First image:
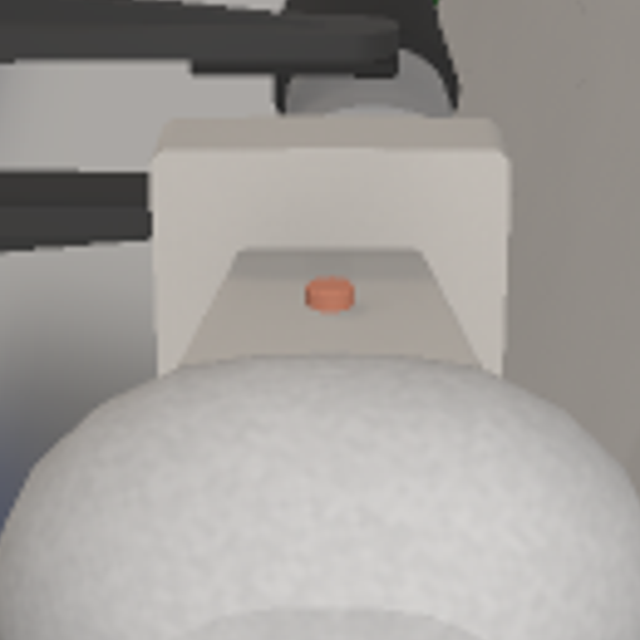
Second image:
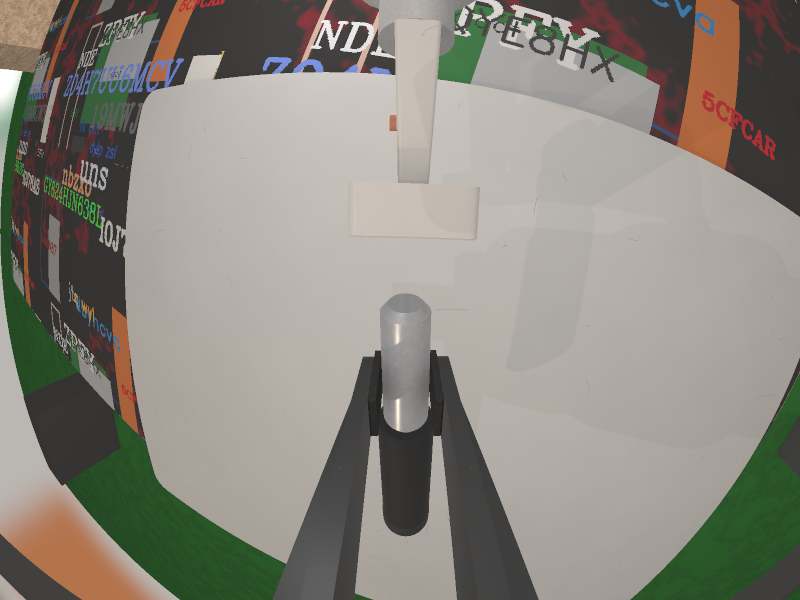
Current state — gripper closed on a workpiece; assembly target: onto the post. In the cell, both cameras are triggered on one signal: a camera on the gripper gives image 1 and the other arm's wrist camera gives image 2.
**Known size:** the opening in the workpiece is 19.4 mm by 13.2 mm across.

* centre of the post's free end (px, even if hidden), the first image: (373, 172)
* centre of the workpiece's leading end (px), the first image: (330, 242)
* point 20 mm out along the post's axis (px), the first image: (378, 234)
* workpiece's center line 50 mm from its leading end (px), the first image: (329, 519)
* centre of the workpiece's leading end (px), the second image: (410, 228)
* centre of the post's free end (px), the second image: (405, 302)
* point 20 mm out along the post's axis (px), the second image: (404, 220)
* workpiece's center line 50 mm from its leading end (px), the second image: (416, 14)
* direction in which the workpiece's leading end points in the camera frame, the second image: [-0.03, 0.95, 0.32]
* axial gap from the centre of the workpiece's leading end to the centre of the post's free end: 19 mm
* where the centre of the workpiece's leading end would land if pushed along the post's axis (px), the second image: (410, 308)
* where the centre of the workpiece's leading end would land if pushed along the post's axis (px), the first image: (330, 183)
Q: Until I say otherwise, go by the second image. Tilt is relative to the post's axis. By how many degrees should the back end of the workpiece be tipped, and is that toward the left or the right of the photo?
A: 2°, toward the left.
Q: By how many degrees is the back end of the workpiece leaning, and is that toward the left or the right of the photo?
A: 2°, toward the right.
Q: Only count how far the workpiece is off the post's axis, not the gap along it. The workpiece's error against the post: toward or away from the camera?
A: Toward
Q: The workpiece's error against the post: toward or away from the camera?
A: Toward
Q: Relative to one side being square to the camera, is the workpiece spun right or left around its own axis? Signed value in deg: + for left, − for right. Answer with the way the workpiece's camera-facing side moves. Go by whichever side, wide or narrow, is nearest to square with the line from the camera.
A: -2
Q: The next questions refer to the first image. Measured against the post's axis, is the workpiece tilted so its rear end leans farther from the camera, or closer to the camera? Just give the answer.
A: farther
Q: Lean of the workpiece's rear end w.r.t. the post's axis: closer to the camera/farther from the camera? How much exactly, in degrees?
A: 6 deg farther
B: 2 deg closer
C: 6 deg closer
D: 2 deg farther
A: D
